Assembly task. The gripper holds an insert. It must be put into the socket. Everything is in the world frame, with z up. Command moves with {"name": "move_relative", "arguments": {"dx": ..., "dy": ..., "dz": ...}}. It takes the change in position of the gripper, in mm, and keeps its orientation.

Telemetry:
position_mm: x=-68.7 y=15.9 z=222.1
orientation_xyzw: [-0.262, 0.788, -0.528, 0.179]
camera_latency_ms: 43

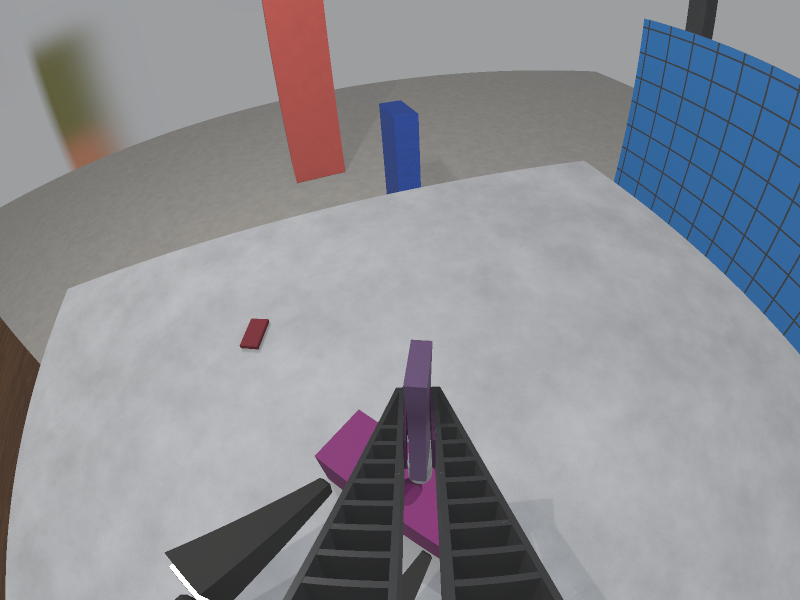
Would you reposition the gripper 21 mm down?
{"name": "move_relative", "arguments": {"dx": 0.0, "dy": 0.0, "dz": -21.0}}
